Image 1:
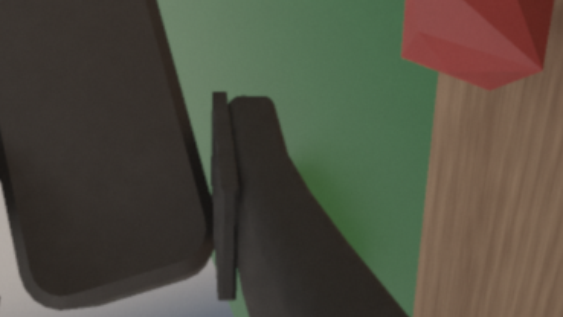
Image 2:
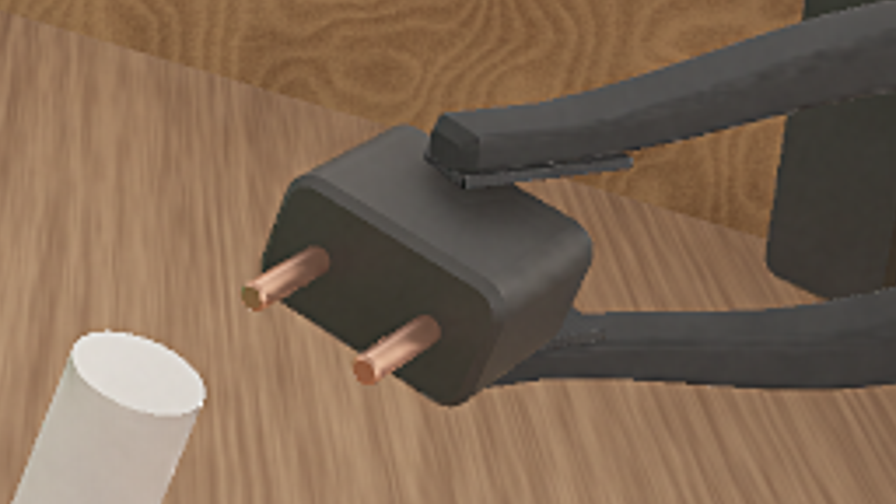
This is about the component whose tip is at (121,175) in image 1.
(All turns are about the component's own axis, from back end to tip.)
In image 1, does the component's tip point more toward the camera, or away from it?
Away
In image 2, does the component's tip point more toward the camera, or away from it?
Toward
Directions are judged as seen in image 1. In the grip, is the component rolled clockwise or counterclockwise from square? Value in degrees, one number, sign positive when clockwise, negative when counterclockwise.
-16
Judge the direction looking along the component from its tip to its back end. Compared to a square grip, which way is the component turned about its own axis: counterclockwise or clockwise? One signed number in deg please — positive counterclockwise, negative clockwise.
-16
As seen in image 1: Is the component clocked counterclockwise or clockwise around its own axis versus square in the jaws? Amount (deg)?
Counterclockwise, 16 degrees
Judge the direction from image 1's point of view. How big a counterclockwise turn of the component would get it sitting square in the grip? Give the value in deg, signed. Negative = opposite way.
-16
